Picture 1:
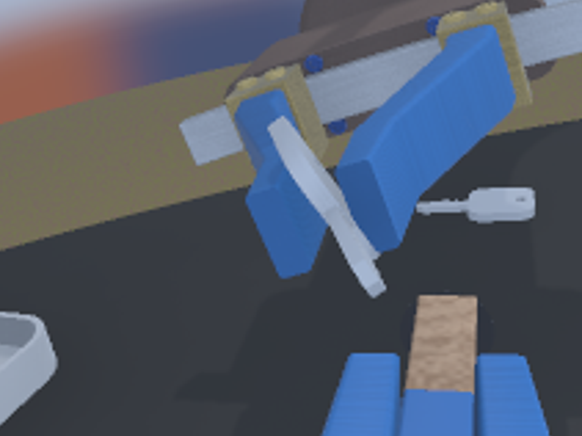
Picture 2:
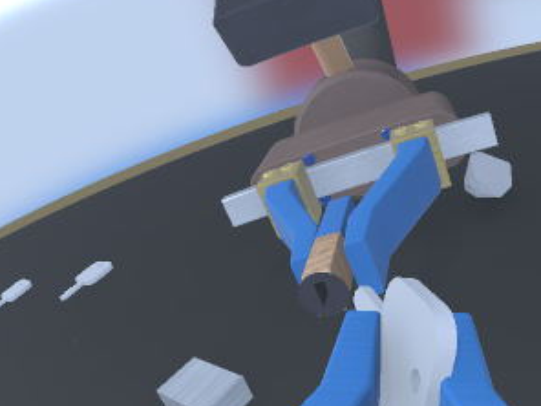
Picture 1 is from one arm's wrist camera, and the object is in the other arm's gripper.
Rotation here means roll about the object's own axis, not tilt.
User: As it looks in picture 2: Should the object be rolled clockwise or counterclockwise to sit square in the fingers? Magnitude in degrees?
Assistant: 10° counterclockwise
